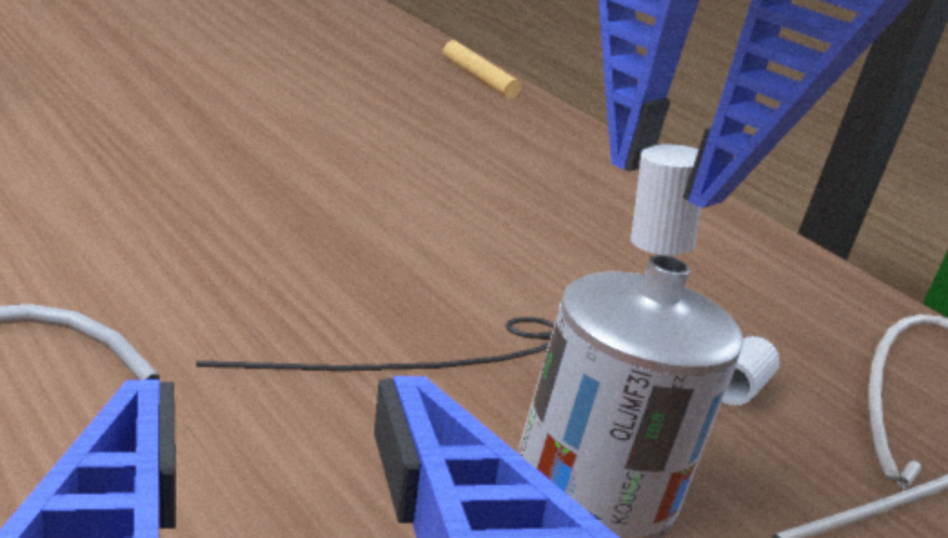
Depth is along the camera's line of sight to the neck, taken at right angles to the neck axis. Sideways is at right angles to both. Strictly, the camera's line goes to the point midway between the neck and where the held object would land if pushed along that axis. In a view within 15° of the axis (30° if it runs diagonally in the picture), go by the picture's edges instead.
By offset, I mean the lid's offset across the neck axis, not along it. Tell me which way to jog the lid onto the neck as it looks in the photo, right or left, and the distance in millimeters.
Right, 3.6 millimeters

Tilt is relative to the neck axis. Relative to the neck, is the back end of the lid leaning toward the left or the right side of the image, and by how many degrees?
Toward the left side, 9 degrees

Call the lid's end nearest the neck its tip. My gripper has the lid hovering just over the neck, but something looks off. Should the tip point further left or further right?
Further left.
